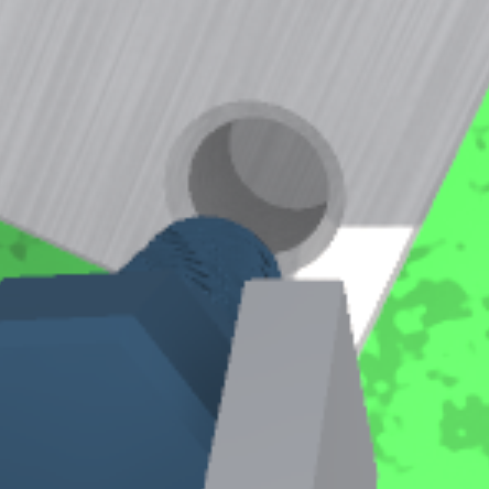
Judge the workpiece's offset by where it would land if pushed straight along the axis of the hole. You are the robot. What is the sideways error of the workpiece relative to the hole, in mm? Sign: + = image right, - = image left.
+1.6 mm

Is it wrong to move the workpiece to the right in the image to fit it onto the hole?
Yes

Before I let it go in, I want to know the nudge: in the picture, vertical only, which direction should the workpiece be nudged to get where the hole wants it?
Up

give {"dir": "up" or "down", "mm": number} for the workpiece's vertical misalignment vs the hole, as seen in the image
{"dir": "down", "mm": 1.5}
